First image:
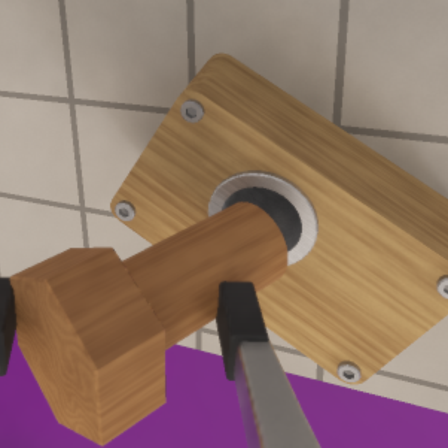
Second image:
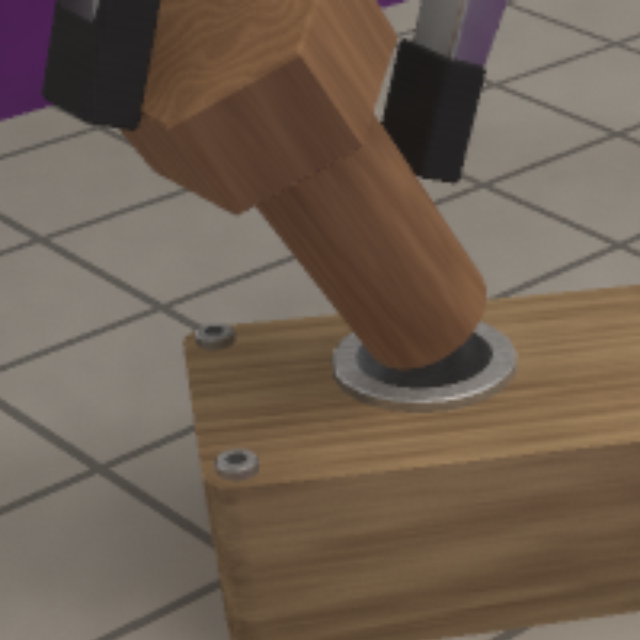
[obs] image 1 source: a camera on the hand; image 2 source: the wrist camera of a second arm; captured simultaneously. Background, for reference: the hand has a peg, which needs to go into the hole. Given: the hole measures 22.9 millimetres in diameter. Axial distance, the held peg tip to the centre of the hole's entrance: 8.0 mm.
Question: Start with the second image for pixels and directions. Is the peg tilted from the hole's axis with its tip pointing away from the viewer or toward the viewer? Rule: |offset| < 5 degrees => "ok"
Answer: Away
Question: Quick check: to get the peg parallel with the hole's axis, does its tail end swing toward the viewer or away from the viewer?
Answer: Away
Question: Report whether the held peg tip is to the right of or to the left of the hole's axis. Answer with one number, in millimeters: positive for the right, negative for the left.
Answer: 0.6
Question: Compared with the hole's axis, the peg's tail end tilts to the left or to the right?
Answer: Left
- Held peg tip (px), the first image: (255, 241)
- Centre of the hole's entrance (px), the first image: (260, 222)
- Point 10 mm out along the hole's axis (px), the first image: (253, 242)
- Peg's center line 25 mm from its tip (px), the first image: (187, 279)
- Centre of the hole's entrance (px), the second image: (424, 354)
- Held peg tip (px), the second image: (424, 313)
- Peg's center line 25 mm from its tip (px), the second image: (351, 210)
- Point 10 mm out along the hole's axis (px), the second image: (420, 300)
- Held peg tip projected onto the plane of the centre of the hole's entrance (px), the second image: (428, 356)
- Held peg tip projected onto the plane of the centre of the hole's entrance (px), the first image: (260, 225)
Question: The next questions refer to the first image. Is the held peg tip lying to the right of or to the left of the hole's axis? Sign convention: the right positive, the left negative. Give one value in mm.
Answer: 0.3
